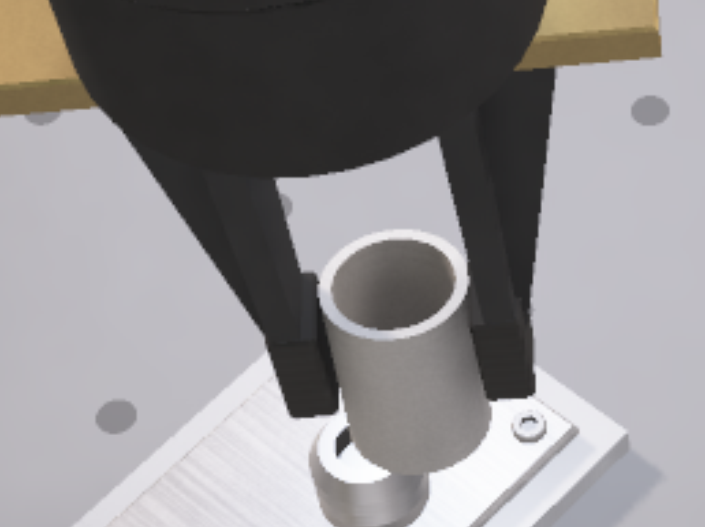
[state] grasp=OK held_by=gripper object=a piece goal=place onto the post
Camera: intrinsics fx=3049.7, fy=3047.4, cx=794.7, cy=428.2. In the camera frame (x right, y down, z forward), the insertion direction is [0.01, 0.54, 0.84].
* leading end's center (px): (420, 421)
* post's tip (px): (363, 444)
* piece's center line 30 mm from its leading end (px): (394, 287)
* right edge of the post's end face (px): (407, 434)
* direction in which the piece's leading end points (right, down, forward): [0.04, 0.64, 0.76]
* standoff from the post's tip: 4.4 mm
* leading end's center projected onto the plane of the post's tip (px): (424, 436)

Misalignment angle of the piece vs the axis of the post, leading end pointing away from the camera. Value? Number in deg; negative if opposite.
-8

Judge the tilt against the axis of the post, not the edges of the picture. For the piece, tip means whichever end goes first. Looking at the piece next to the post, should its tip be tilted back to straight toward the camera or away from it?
Its tip should be tilted back away from the camera.
